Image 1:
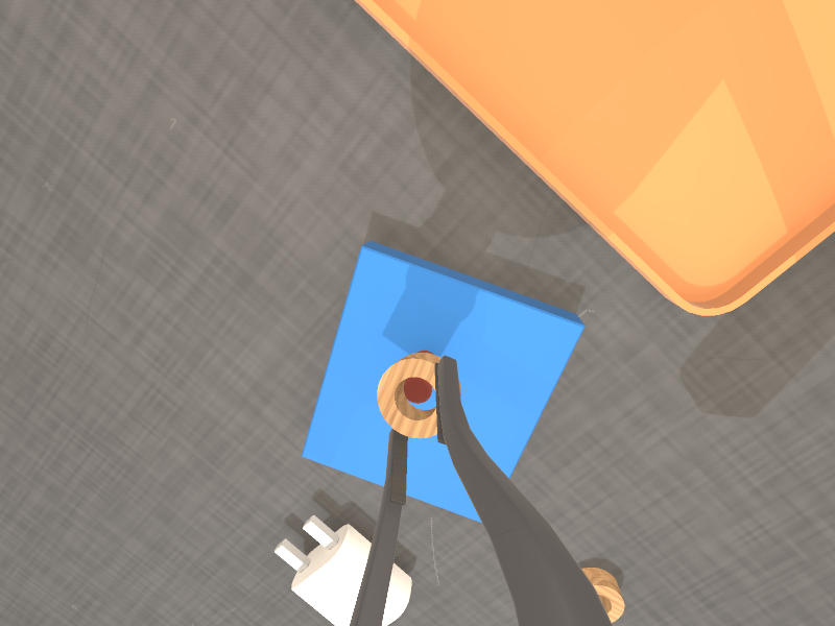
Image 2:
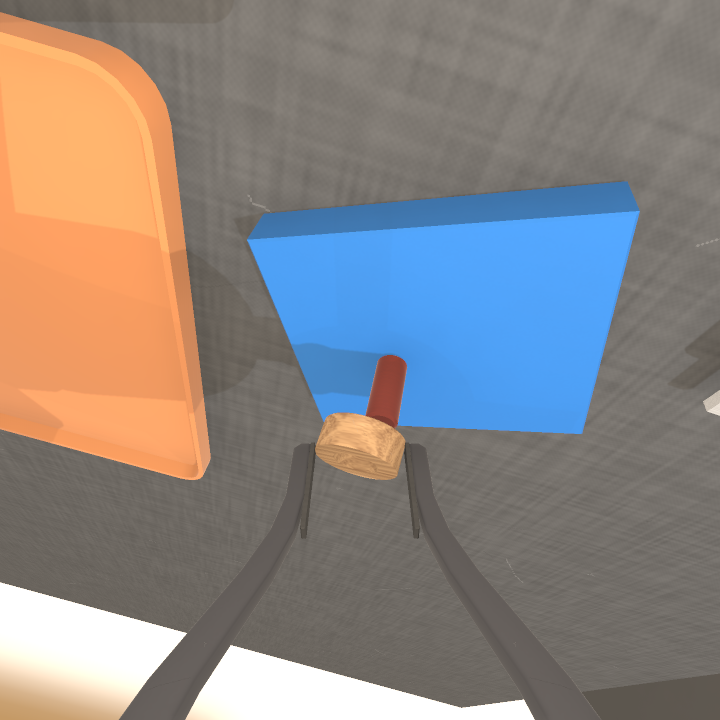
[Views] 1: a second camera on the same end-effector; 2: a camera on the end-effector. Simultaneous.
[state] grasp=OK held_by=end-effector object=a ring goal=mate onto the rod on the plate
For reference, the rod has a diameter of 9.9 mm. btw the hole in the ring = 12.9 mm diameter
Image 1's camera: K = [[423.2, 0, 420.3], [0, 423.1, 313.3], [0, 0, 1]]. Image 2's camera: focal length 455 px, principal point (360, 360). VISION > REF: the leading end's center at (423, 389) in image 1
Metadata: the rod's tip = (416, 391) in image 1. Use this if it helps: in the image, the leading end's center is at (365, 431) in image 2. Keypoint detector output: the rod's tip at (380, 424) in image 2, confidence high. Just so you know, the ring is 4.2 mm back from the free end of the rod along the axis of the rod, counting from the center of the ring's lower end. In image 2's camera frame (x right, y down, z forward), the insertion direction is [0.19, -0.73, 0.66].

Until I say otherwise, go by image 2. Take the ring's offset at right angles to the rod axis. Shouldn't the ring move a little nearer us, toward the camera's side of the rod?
No
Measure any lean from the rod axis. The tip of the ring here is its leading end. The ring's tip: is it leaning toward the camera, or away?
toward
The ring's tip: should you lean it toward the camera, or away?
away
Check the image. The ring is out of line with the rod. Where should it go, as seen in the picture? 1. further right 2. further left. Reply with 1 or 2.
1
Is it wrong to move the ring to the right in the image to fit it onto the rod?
No
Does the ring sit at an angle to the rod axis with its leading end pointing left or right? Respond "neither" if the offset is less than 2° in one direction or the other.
Right
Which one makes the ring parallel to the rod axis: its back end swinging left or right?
Right
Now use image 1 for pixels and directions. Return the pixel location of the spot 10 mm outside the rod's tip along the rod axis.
(412, 406)
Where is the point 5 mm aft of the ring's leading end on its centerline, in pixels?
(419, 394)
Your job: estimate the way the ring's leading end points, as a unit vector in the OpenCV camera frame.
[0.25, -0.10, 0.96]
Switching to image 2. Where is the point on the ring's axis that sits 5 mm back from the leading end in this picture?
(360, 447)
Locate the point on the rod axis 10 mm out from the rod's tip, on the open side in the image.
(374, 453)
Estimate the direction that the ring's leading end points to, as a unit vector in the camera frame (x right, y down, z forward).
[0.28, -0.83, 0.48]
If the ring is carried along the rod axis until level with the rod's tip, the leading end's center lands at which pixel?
(367, 419)
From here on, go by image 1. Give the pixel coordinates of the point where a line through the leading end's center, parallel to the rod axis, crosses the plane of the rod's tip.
(425, 383)
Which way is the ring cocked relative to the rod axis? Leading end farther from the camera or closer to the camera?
Farther
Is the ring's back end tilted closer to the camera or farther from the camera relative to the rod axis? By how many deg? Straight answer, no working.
8.7° closer
